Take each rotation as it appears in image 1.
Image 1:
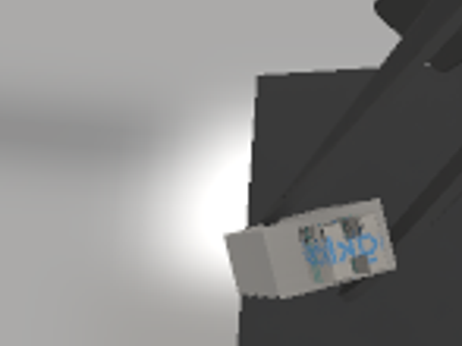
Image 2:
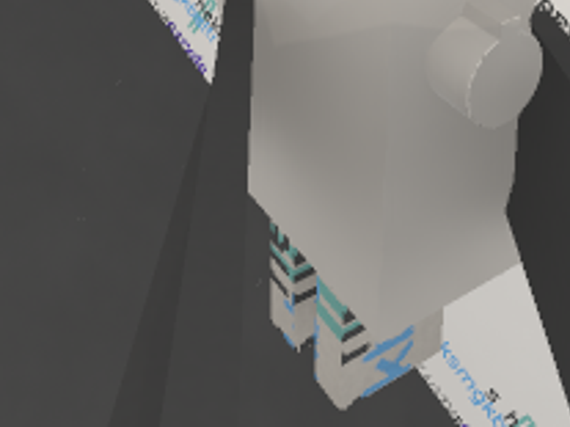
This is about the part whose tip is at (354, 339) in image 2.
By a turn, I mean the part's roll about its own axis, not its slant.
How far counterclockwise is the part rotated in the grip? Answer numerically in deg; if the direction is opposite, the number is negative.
-32
